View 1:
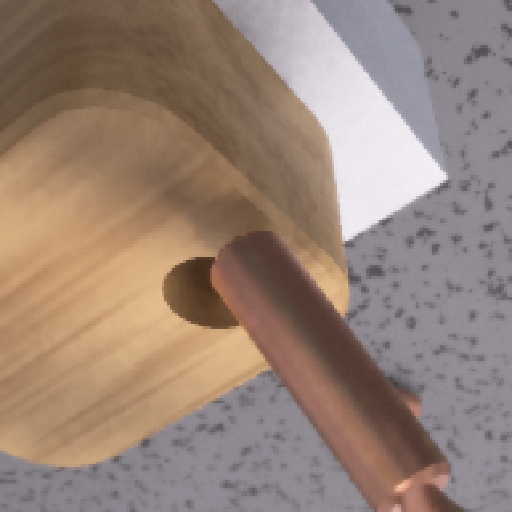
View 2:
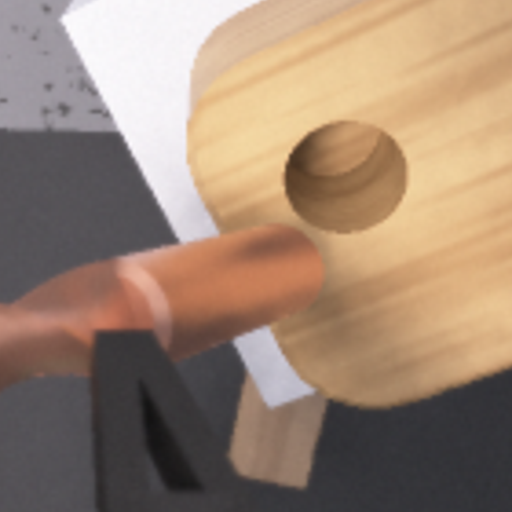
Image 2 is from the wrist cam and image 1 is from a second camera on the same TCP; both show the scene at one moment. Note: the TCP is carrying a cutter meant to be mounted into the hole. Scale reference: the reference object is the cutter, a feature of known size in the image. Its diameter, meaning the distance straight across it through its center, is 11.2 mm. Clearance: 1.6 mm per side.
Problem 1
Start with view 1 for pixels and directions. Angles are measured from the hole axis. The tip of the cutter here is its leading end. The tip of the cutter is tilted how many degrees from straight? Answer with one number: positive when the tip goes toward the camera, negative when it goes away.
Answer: +6°
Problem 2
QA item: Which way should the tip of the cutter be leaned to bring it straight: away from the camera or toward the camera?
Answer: The tip should be leaned 6° away from the camera.
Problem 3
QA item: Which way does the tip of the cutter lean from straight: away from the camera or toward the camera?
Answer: The tip leans 6° toward the camera.
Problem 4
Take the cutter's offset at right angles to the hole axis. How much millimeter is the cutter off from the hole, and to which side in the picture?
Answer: 4.1 mm to the right
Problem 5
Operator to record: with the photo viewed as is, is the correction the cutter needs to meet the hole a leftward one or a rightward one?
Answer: Leftward
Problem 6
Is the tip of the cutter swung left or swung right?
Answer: It's swung left.
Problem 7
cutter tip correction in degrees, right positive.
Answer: 29
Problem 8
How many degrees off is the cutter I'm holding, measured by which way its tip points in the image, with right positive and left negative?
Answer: -29°
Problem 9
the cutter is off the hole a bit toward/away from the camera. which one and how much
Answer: toward, 11.8 mm
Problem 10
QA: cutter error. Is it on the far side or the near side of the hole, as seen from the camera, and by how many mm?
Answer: Near side, 11.8 mm
